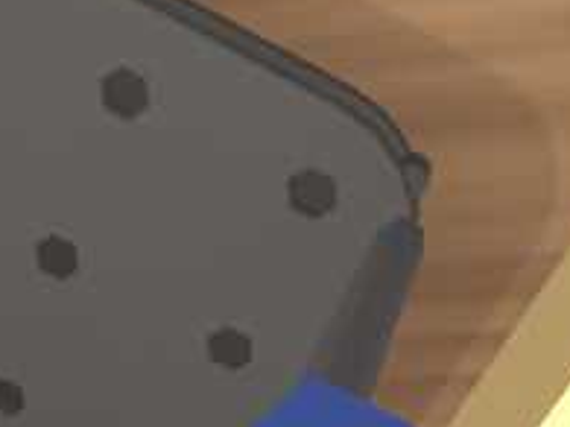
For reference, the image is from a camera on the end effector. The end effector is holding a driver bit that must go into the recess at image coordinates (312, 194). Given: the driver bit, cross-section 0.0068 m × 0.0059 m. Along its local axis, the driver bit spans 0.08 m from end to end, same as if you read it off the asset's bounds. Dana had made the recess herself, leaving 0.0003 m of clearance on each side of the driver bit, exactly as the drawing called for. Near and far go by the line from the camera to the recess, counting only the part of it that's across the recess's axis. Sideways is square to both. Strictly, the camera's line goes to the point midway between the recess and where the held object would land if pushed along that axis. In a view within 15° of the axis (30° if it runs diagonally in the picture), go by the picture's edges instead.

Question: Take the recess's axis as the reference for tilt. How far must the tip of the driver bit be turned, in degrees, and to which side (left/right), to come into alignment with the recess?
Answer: 3 degrees, left

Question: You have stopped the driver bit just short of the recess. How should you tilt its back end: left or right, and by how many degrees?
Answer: Right, 3°

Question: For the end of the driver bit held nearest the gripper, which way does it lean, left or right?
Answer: left

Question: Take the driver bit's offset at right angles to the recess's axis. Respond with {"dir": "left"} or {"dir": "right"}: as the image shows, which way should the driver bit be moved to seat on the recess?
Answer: {"dir": "left"}

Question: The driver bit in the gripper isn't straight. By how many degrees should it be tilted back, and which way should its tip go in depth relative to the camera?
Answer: 5°, tip toward the camera

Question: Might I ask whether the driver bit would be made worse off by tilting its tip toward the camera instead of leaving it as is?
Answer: No
